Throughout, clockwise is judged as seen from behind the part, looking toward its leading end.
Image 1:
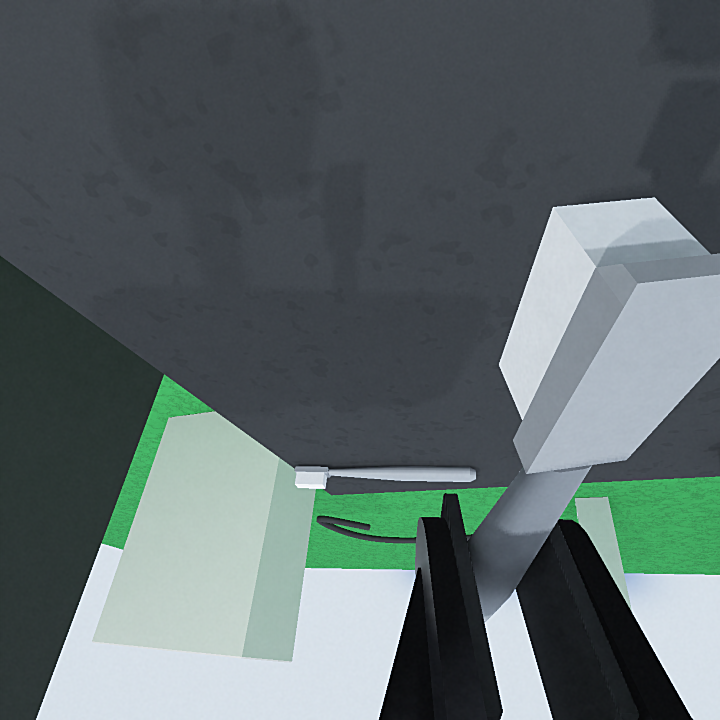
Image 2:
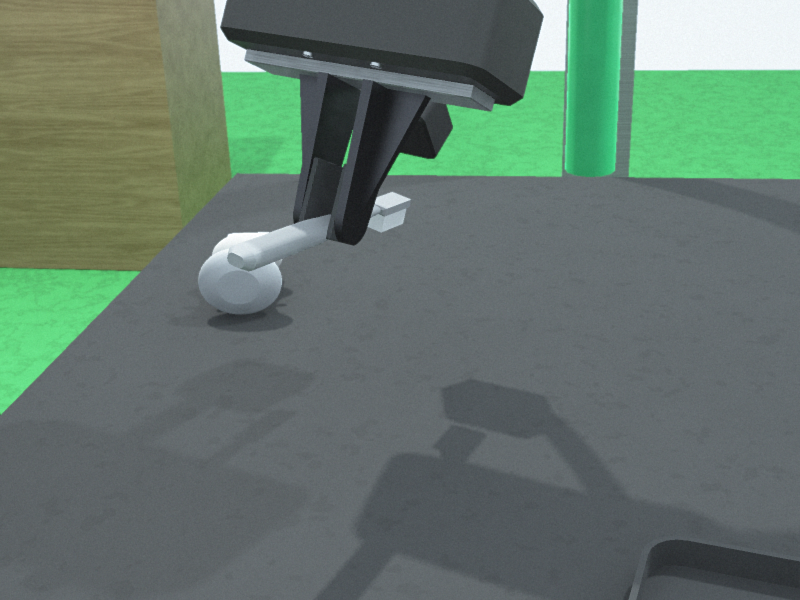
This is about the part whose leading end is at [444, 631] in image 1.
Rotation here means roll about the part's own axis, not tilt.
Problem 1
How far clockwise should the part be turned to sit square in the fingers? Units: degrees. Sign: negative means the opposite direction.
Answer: +9
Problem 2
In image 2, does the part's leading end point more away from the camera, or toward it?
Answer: toward
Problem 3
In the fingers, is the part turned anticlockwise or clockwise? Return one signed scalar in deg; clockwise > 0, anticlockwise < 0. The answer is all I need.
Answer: -9
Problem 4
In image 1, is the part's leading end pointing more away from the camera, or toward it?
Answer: away
